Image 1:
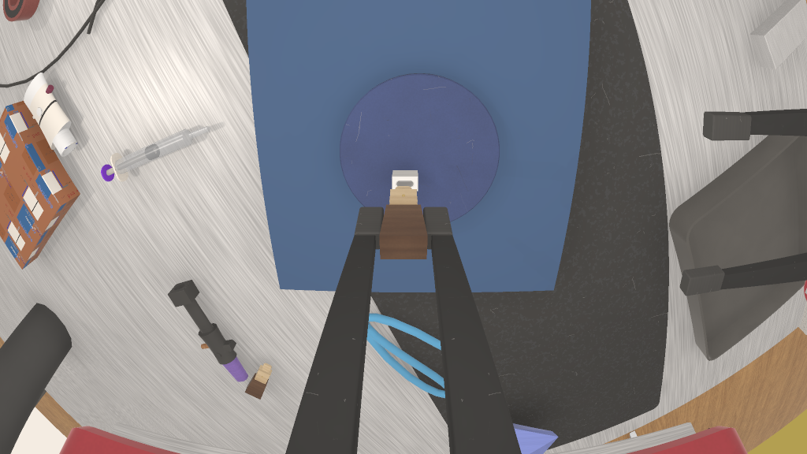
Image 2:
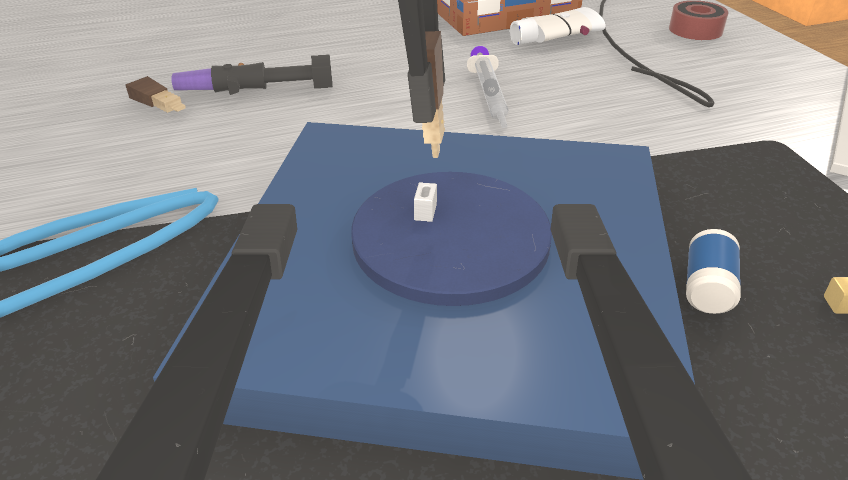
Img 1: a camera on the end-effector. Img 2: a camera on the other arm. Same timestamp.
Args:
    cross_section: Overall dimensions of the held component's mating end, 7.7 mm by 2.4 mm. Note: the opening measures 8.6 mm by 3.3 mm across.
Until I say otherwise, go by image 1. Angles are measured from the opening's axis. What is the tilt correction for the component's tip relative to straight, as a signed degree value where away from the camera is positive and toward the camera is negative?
+5°

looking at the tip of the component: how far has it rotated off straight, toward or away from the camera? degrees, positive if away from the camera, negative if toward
-5°

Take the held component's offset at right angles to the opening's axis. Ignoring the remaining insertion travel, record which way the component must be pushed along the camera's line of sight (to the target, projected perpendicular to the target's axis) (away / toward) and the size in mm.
Away, 4.6 mm

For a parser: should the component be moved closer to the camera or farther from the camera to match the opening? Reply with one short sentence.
It should be moved farther from the camera.

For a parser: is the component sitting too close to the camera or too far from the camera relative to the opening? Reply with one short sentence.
It is too close to the camera.
